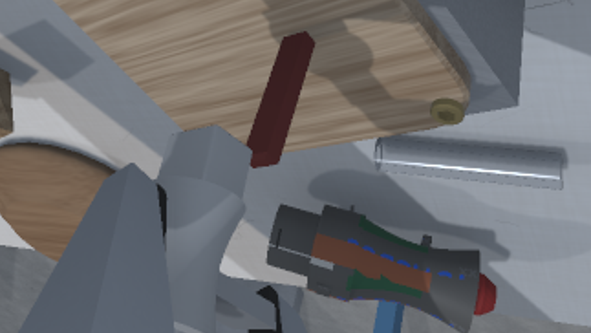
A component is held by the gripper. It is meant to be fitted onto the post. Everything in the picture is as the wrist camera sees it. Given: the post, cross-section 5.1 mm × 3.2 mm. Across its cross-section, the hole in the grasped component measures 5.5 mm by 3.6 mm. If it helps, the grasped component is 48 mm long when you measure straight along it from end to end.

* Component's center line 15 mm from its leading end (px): [185, 240]
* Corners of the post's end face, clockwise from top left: [247, 162], [264, 159], [270, 165], [253, 168]

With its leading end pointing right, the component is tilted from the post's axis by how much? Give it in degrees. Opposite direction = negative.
-6
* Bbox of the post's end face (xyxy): [247, 159, 270, 168]

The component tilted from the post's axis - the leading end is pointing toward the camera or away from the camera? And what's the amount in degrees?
Toward, 7 deg

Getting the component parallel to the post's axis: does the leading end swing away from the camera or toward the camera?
Away
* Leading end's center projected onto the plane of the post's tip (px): [218, 122]
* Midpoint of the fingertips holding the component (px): [207, 245]
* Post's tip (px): [258, 164]

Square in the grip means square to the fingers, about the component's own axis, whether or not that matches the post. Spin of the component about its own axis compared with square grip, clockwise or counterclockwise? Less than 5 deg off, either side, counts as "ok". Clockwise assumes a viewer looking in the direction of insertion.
ok
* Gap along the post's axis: 4 mm

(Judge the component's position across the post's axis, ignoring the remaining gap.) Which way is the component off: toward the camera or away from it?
Toward the camera, 7 mm.

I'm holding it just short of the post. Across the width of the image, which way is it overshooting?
To the left.

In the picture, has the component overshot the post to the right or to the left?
It has overshot to the left.
